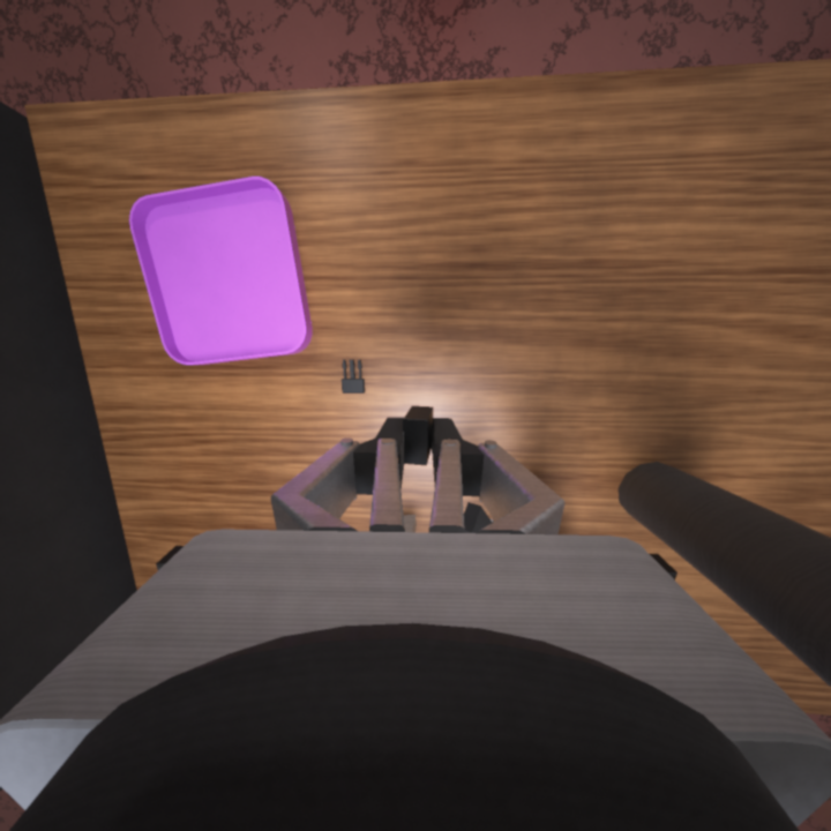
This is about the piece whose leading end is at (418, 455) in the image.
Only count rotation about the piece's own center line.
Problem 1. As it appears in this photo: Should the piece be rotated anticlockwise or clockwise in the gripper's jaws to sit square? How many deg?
anticlockwise, 9 degrees
